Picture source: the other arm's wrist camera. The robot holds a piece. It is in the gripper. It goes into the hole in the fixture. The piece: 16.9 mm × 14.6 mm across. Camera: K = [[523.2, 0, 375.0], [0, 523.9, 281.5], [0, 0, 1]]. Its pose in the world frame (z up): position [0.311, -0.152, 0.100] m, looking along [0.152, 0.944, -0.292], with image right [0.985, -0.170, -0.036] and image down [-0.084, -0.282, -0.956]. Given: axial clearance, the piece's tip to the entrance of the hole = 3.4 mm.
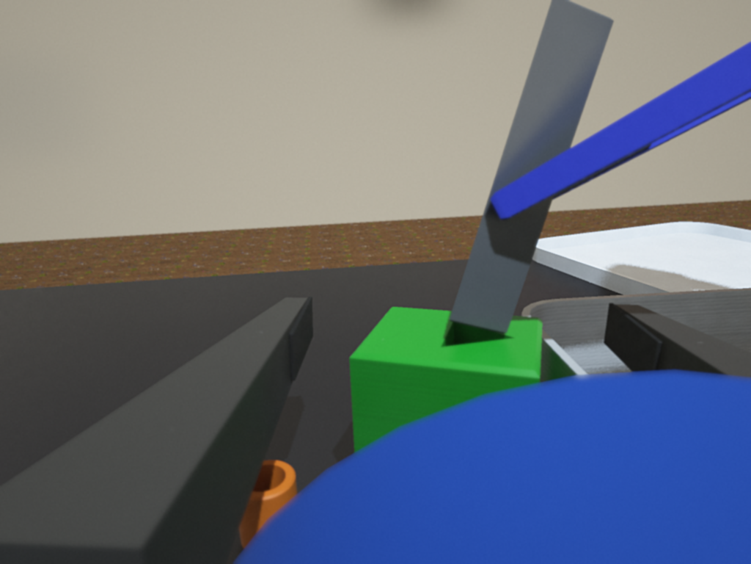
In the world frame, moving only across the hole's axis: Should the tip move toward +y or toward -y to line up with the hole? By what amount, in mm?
0.2 mm +y
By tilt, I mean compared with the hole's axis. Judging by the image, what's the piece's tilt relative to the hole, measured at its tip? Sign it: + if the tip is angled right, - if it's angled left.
-17°
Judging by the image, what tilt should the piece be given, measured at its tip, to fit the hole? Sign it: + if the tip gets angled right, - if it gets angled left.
17°
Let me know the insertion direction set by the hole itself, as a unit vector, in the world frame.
[0.00, 0.00, -1.00]
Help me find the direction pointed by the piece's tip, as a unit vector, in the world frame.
[-0.32, -0.05, -0.94]
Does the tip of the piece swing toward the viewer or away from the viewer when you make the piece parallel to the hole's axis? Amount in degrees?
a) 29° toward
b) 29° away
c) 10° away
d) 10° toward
c
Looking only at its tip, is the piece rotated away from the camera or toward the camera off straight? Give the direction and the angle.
Toward the camera, 10°
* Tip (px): x=471, y=322
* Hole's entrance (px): x=469, y=334
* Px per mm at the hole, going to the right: 3.7
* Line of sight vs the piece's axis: 79°
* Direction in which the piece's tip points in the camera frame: [-0.27, 0.95, 0.18]
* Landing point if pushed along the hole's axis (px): x=470, y=334
